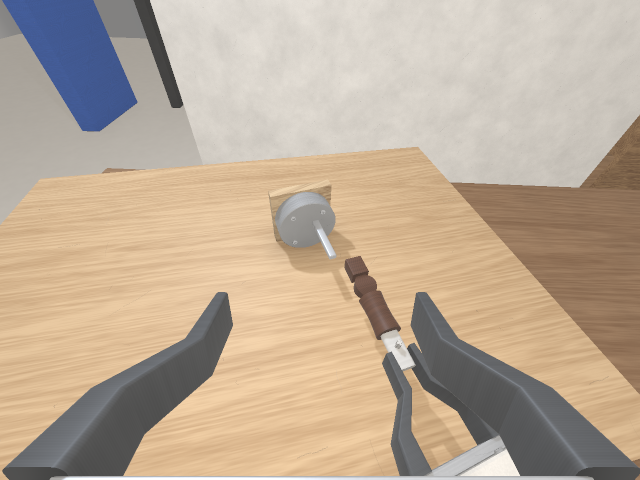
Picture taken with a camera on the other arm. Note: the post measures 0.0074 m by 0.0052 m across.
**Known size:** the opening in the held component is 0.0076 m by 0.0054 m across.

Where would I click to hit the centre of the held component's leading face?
(352, 261)
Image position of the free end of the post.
(333, 257)
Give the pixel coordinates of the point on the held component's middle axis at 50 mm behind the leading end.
(377, 311)
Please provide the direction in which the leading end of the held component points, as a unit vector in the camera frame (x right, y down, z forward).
[-0.32, -0.71, 0.63]
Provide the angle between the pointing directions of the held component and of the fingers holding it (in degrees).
3.6°
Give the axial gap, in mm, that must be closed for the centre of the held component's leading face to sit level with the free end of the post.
18.5 mm
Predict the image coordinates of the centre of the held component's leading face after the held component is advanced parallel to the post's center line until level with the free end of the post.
(344, 246)
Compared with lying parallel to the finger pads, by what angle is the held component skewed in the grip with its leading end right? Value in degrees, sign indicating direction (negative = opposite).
1.8
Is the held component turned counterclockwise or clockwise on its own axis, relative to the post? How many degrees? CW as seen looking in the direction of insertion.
0.0°
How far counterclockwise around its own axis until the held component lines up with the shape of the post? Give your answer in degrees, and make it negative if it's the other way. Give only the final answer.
0.0
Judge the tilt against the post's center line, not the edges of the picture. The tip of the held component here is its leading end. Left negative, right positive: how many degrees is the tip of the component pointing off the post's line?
1.7°
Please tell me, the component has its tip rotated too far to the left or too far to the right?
Too far to the right.
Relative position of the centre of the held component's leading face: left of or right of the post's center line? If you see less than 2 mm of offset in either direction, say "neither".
right
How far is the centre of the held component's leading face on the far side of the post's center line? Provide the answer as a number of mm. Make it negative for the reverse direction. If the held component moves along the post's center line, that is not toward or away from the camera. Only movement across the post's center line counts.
-6.9
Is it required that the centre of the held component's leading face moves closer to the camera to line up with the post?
no
